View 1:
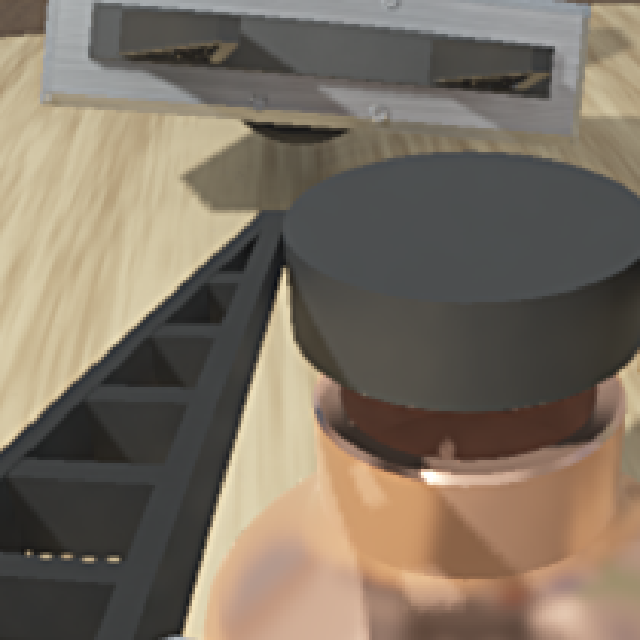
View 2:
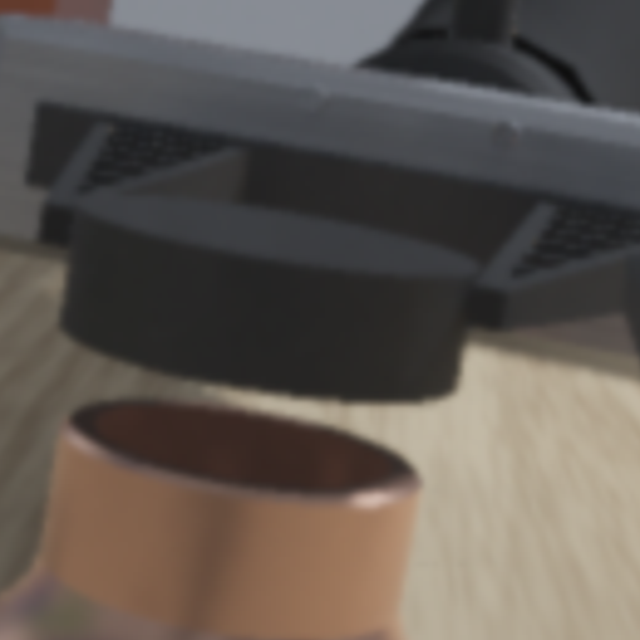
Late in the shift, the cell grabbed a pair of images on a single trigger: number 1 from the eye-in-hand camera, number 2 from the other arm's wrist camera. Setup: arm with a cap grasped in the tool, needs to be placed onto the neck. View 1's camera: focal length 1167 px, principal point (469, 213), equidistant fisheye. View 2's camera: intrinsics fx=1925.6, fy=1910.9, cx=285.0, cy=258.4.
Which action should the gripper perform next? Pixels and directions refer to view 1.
It's lined up and straight, so slide it straight on.
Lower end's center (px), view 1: (469, 316)
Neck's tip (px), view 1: (469, 386)
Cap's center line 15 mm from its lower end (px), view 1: (469, 220)
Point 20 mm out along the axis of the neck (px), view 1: (469, 264)
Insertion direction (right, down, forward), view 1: [0.00, 0.92, 0.40]
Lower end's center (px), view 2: (258, 353)
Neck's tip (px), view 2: (243, 443)
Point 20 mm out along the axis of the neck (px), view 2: (269, 290)
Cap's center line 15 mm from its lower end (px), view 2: (278, 238)
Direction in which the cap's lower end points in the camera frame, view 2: [-0.16, 0.98, 0.13]
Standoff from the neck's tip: 11.8 mm
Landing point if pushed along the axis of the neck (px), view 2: (243, 443)
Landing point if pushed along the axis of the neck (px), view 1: (469, 386)
